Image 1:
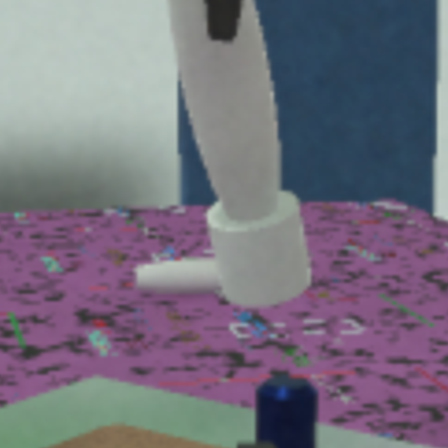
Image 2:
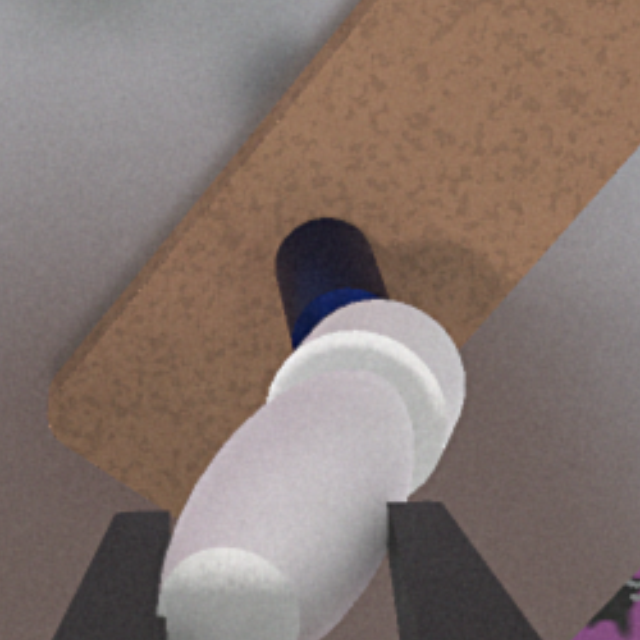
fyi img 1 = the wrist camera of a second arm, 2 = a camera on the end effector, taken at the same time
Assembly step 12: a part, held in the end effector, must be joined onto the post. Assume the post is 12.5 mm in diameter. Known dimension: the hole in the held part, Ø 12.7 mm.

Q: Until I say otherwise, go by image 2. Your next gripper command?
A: Swing the part's tail end 12 degrees right and 16 degrees away from the camera, pivoting on its leading end. Move the part 2.2 mm left and 3.8 mm away from the camera. Then push it straight on.
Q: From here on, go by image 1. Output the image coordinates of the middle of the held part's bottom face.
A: x=267, y=285
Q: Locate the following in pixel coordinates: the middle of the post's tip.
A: x=287, y=381
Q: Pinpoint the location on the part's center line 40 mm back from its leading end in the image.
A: x=229, y=98
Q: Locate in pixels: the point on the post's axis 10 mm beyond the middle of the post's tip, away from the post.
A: x=288, y=333
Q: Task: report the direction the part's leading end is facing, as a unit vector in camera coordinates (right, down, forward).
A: [0.21, 0.82, 0.54]
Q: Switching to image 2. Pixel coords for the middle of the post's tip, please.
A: x=347, y=344
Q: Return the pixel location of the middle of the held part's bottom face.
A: x=380, y=383
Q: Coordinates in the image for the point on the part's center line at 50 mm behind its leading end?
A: x=293, y=517
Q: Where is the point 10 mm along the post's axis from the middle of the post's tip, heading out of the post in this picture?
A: x=358, y=381
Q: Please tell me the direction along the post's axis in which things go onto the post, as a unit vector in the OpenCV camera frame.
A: [-0.12, -0.44, 0.89]
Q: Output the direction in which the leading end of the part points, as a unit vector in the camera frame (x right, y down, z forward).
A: [0.16, -0.24, 0.96]
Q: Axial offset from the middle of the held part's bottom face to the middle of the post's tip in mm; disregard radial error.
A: 19.6 mm
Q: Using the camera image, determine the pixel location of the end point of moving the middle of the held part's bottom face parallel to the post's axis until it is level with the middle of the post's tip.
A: x=357, y=310
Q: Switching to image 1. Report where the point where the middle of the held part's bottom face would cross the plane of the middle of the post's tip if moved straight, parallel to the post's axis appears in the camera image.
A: x=265, y=380
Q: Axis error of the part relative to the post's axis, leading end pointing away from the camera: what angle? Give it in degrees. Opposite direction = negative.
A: 17
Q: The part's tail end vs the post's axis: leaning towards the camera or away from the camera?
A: Towards
